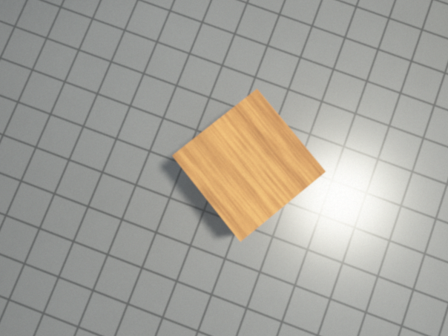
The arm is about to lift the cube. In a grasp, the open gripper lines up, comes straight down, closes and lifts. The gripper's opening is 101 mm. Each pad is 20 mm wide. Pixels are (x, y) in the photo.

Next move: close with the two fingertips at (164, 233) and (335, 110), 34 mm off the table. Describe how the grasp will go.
It's held firmly, and lifts cleanly.
